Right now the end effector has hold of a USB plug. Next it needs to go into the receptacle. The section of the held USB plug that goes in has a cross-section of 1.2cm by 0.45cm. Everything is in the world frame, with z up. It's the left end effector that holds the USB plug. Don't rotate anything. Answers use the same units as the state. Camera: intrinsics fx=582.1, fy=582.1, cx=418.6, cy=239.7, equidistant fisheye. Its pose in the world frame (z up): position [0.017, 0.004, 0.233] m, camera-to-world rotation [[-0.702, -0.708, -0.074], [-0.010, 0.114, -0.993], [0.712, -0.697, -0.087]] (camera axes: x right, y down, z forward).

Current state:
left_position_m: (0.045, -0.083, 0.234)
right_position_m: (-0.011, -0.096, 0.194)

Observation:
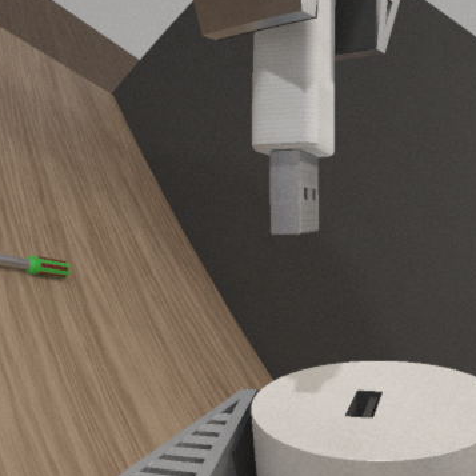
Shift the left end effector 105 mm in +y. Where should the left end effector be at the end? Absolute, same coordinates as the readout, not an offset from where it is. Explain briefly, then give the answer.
Now at (0.045, -0.083, 0.234)
Move by (0.000, 0.105, 0.000)
x: 0.045 + 0.000 = 0.045
y: -0.083 + 0.105 = 0.022
z: 0.234 + 0.000 = 0.234
Answer: (0.045, 0.022, 0.234)
